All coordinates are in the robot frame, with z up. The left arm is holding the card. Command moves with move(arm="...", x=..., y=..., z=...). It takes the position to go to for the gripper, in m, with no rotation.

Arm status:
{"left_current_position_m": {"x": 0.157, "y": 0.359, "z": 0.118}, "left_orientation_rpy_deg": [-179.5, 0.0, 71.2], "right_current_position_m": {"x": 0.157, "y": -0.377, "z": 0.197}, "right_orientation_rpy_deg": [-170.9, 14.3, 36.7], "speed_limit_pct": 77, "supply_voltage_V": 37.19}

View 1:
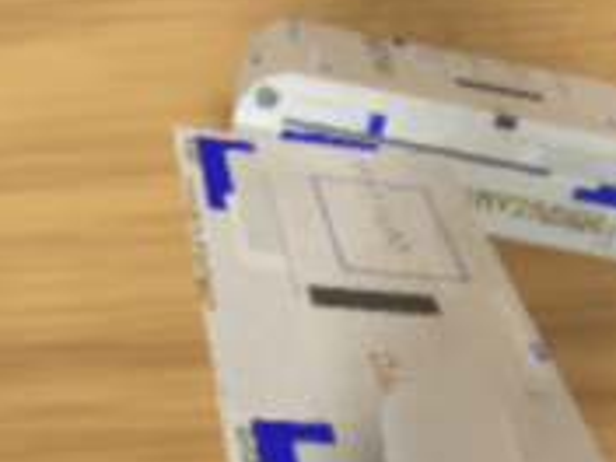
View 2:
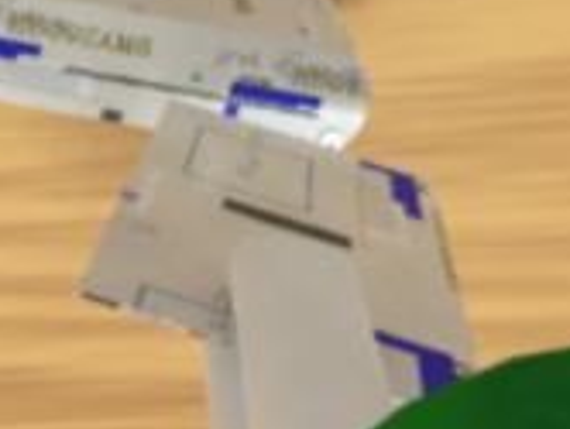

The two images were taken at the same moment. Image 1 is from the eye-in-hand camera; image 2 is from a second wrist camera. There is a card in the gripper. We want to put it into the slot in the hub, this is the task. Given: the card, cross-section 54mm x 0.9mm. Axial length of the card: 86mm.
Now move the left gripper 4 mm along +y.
move(arm="left", x=0.157, y=0.363, z=0.118)
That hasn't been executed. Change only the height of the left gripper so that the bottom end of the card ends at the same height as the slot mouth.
move(arm="left", x=0.157, y=0.359, z=0.107)
